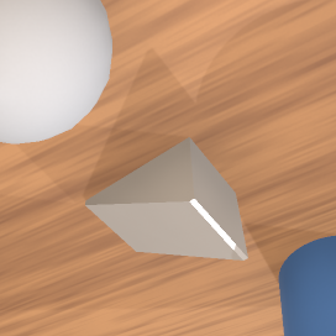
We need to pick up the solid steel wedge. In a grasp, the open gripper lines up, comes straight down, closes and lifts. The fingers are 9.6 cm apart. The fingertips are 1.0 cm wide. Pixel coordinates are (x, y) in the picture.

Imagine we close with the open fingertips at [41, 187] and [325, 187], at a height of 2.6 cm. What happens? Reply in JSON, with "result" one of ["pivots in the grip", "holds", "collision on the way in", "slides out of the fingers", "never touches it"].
{"result": "slides out of the fingers"}
